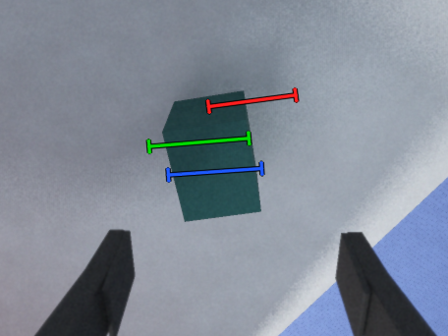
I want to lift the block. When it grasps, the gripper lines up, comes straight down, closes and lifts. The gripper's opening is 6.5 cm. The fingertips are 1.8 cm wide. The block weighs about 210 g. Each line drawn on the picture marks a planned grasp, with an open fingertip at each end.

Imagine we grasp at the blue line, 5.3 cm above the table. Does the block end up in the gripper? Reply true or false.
true
